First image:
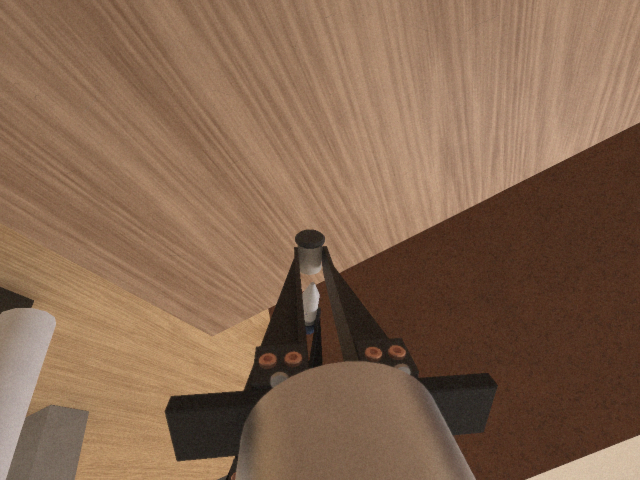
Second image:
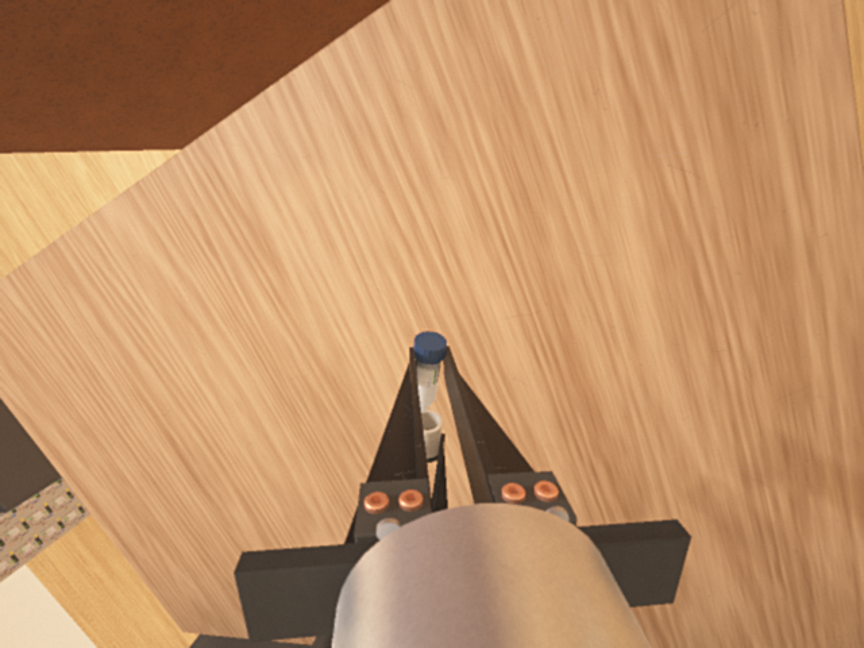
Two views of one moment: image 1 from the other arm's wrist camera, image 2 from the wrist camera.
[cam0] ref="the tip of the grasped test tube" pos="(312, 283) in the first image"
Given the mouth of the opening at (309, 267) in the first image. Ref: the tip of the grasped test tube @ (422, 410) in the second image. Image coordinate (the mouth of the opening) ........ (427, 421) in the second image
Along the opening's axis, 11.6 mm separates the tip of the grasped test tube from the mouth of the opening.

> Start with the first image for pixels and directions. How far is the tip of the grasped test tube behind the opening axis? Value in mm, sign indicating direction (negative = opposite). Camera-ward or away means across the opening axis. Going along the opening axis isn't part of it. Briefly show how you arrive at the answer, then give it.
The first image: tip at (312, 283), opening at (309, 267)
The second image: tip at (422, 410), opening at (427, 421)
Let g be the gap along the axis, d the offset away from the first image's camera, and s the offset to the right in the first image
s ≈ 2.5 mm
In the first image it looks 11.3 mm out along the axis: 0.78 g - 0.63 d = 11.3
In the second image it looks 5.2 mm out along the axis: 0.67 g + 0.74 d + 0.04 s = 5.2
Solving: g = 11.6 mm, d = -3.6 mm
Final answer: -3.6
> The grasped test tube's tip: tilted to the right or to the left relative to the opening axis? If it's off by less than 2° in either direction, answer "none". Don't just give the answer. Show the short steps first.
Tip at (312, 283)
30 mm back along its center line: (308, 313)
If it were straight, that would be at (311, 313)
The difference has a component of 3.2 px to the left
At about 1.34 px/mm, that's 3.2 / 1.34 = 2.4 mm
Its rear end leans asin(2.4 / 30) = 5° that way, so its tip points to the right
Final answer: Right
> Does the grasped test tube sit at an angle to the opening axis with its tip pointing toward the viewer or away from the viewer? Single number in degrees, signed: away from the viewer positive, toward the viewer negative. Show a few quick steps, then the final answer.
Tip at (312, 283)
30 mm back along its center line: (308, 313)
If it were straight, that would be at (311, 313)
The difference has a component of 0.4 px away from the viewer
At about 1.0 px/mm, that's 0.4 / 1.0 = 0.4 mm
Its rear end leans asin(0.4 / 30) = 1° that way, so its tip points toward the viewer
Final answer: -1
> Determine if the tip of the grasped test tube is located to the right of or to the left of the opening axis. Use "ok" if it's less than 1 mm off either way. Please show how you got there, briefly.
Tip at (312, 283), opening at (309, 267)
Gap along the axis ≈ 11.6 mm
Pushed straight in, it lands at (313, 270)
Its miss has a component of 3.6 px to the right
Scale that way ≈ 1.48 px/mm
Offset = 3.6 / 1.48 = 2.4 mm
Final answer: Right
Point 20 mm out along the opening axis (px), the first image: (309, 288)
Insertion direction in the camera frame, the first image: [0.04, -0.82, -0.57]
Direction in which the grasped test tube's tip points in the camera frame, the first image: [0.12, -0.81, -0.58]
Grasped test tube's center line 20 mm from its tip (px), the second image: (425, 382)
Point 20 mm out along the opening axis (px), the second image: (427, 394)
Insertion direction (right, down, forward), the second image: [-0.02, 0.81, 0.58]
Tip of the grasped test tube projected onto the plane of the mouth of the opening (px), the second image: (422, 425)
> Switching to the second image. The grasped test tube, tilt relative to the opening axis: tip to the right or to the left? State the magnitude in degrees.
5° left
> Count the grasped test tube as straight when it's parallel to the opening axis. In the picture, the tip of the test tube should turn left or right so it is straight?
right
